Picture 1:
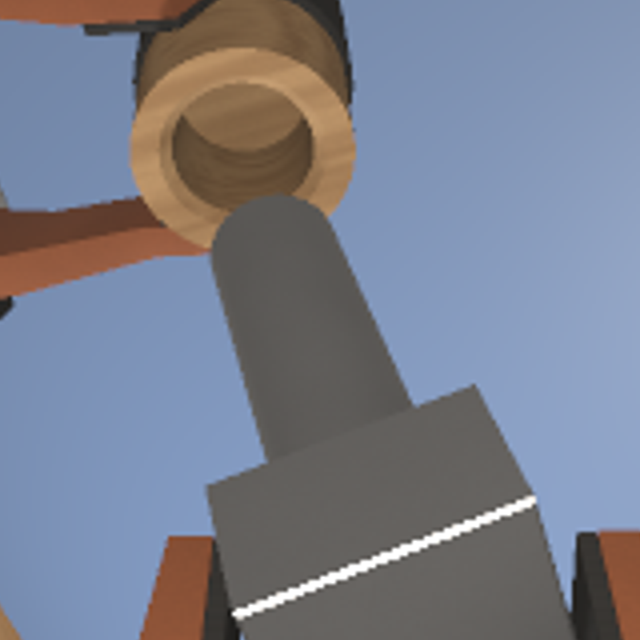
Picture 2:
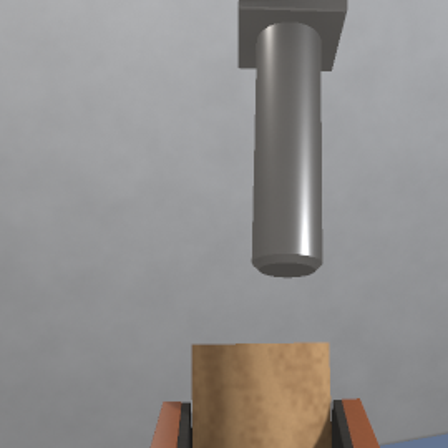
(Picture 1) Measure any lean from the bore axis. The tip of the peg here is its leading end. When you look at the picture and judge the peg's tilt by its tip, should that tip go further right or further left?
The tip should go further right.
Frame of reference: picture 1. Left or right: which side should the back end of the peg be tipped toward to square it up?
Left
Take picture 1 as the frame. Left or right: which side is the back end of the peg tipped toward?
Right
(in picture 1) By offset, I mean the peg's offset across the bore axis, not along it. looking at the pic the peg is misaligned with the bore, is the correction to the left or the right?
to the left
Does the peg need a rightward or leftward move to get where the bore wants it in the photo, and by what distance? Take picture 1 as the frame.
Leftward, 4 mm
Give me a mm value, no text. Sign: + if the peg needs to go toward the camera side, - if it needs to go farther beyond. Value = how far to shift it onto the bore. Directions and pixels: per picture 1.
7
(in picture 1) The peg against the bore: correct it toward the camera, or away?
toward the camera
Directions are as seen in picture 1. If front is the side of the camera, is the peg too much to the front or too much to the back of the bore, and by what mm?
Too much to the back, 7 mm.
